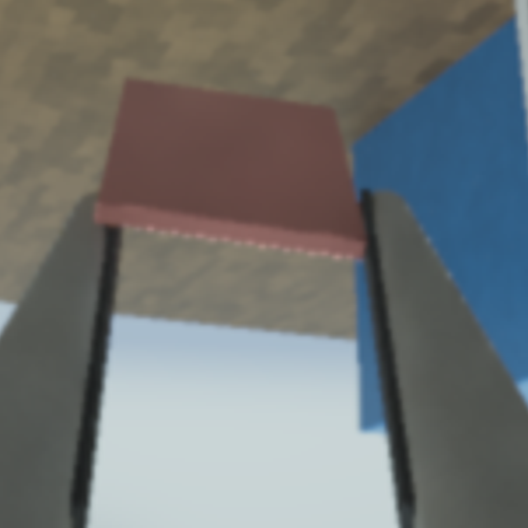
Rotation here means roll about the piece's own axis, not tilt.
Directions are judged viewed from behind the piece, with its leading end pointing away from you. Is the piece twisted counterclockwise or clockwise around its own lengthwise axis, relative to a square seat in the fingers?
clockwise
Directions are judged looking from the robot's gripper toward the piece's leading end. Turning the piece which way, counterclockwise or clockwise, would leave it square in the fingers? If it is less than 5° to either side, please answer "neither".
counterclockwise
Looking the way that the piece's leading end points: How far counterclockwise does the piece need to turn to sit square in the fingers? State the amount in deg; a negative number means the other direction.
9
